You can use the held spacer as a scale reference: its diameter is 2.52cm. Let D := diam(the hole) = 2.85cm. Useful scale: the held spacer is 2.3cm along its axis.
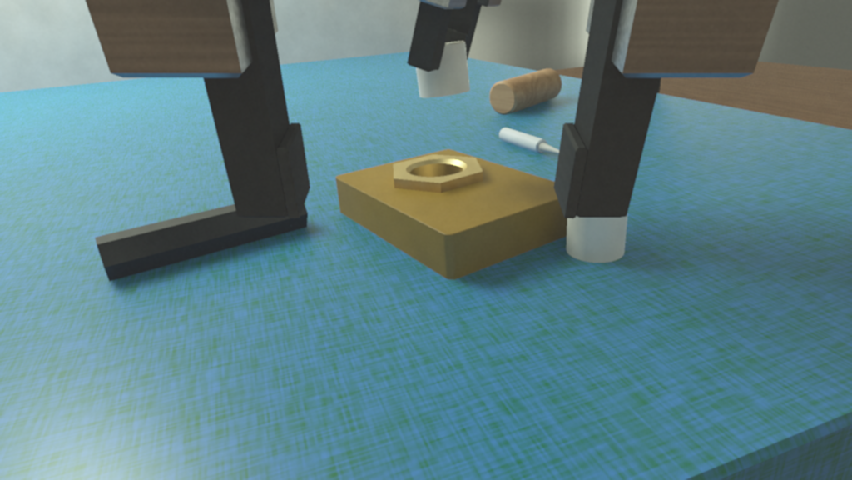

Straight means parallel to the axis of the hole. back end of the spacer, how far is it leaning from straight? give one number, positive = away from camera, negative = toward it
+3°

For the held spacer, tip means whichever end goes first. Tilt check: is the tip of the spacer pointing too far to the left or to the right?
right

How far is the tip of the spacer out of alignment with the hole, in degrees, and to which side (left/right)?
4 degrees, right

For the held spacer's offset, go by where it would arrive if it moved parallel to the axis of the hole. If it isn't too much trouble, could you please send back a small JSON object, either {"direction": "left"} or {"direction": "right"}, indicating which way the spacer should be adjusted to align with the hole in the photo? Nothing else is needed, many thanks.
{"direction": "left"}

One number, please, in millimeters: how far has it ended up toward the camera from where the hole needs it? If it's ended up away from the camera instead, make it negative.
+3 mm

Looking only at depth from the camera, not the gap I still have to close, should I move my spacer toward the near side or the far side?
Toward the far side.
